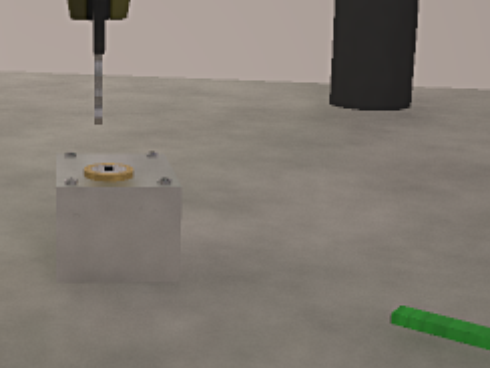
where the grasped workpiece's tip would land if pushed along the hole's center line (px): (97, 168)
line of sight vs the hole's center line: 76°
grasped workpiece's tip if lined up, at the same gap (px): (109, 124)
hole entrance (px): (108, 168)
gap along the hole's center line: 1.70 cm
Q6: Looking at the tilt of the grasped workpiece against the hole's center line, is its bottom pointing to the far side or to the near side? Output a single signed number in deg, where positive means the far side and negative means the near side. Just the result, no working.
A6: 0
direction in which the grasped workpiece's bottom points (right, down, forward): [0.02, 0.97, 0.22]
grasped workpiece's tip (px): (98, 124)
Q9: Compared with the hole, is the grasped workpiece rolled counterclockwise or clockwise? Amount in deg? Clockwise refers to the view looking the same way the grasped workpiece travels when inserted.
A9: Hard to tell from this view: probably between 29° clockwise and 19° counterclockwise. A closer look or another angle would help.
